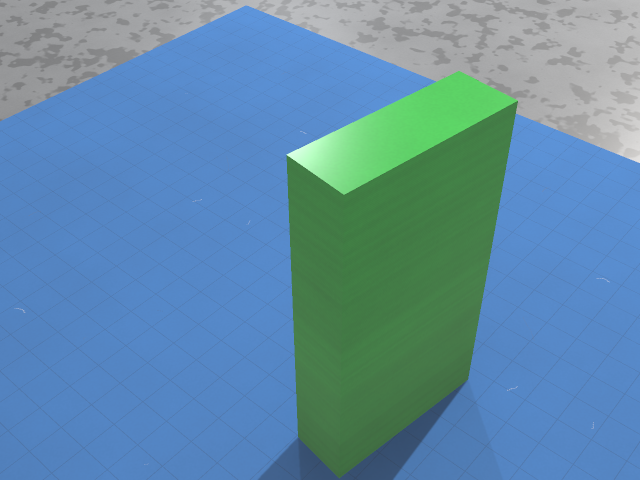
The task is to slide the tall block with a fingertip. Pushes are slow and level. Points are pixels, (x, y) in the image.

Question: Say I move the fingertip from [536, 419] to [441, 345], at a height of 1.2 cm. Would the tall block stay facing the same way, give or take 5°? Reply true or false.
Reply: false
